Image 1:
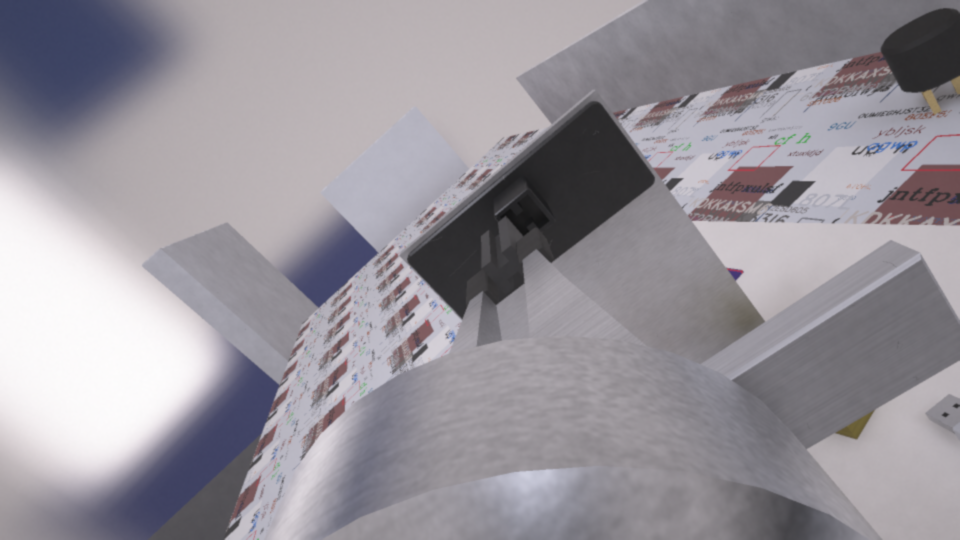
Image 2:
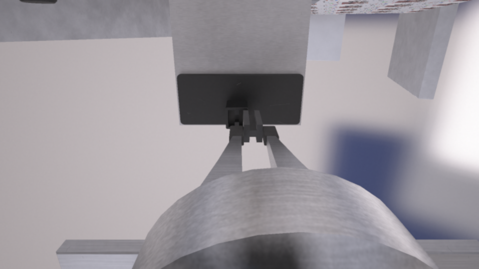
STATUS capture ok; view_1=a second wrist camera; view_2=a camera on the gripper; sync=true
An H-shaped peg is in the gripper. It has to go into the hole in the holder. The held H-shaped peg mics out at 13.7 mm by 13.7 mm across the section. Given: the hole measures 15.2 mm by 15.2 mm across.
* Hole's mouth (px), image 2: (236, 118)
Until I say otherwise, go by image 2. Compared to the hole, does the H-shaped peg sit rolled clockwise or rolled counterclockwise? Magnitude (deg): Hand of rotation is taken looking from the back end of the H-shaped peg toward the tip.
0°
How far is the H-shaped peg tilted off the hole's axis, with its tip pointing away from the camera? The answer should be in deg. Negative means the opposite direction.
0
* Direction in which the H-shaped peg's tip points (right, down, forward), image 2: [0.00, -0.36, 0.93]
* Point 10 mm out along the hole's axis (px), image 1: (526, 225)
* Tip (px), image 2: (251, 118)
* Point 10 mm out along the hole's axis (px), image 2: (236, 122)
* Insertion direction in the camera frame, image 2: [0.00, -0.36, 0.93]
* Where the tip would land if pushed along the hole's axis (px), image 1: (503, 237)
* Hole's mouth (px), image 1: (524, 218)
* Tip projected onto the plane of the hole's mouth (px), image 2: (251, 117)
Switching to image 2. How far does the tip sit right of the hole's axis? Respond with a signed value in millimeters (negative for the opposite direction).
12.2
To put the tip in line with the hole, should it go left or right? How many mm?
Left, 12.2 mm
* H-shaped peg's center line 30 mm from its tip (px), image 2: (252, 129)
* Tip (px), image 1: (503, 237)
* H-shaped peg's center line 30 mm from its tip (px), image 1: (507, 262)
